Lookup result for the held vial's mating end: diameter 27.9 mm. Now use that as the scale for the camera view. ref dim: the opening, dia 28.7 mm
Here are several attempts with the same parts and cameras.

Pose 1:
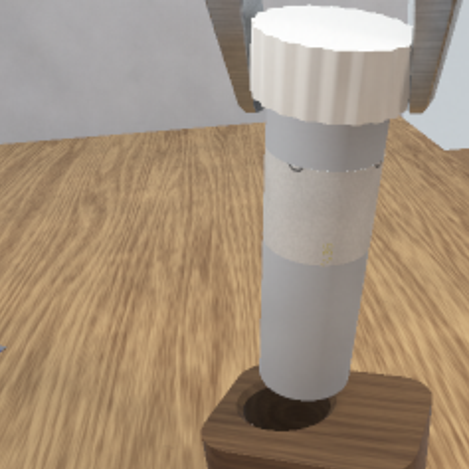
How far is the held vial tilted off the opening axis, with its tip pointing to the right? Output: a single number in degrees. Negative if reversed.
-6.5

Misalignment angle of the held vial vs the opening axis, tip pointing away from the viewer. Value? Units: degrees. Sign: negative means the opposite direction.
+8.5

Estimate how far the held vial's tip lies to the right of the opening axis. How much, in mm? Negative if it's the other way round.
+6.3
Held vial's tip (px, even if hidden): (304, 373)
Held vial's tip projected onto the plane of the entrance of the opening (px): (305, 402)
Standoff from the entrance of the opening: 10.9 mm

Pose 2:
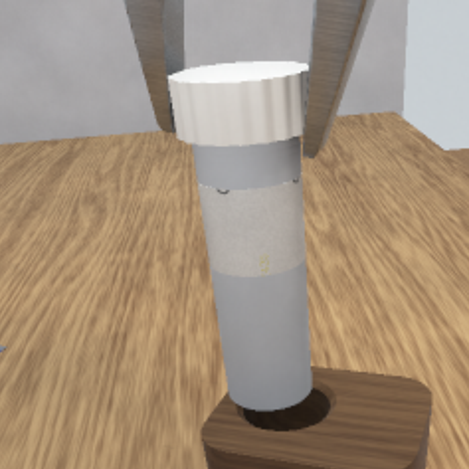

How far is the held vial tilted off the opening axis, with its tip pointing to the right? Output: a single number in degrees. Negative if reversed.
0.0

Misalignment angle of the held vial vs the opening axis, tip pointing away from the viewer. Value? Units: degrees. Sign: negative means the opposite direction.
0.0

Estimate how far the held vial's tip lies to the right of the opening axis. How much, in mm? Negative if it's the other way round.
-4.9
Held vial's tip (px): (270, 389)
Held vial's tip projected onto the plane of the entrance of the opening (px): (270, 390)
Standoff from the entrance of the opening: 0.1 mm

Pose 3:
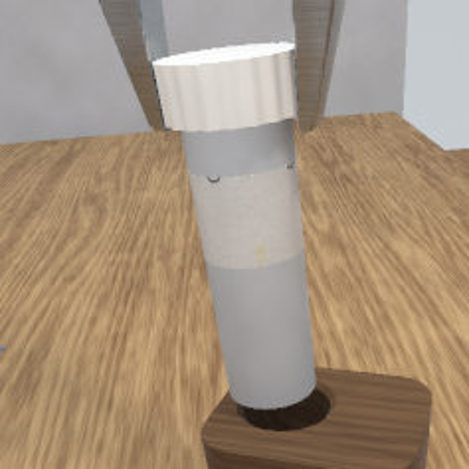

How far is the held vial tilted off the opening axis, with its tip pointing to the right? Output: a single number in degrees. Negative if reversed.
+2.2

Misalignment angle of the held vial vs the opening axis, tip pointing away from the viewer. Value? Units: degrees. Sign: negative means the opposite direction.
-0.8

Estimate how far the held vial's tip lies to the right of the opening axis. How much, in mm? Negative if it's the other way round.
-3.9
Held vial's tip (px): (273, 387)
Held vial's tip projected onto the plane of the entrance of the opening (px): (274, 399)
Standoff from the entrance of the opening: 4.4 mm

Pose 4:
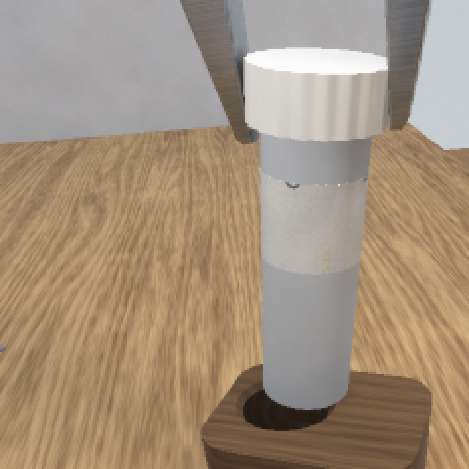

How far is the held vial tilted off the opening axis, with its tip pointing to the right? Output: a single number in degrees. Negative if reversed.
-4.5

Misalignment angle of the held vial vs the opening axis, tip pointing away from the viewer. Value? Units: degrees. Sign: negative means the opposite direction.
+2.4

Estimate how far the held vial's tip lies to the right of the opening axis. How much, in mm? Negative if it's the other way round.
+6.7
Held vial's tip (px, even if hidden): (305, 386)
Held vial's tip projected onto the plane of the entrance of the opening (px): (306, 392)
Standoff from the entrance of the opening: 2.4 mm

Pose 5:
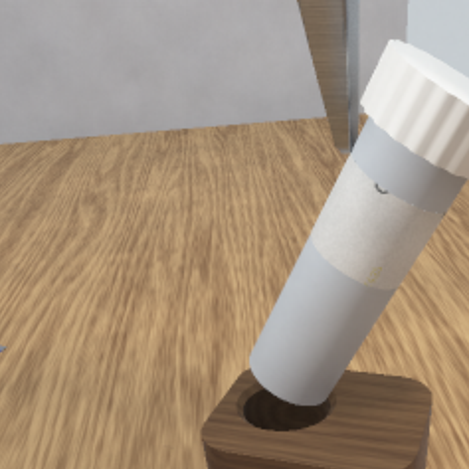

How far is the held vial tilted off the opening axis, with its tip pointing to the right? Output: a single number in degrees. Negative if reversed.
-27.8

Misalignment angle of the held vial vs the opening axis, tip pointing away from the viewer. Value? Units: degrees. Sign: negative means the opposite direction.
+8.2

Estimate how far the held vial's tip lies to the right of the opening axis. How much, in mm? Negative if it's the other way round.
+1.4
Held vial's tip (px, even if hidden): (288, 376)
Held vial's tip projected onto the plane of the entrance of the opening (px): (290, 399)
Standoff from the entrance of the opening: 8.5 mm
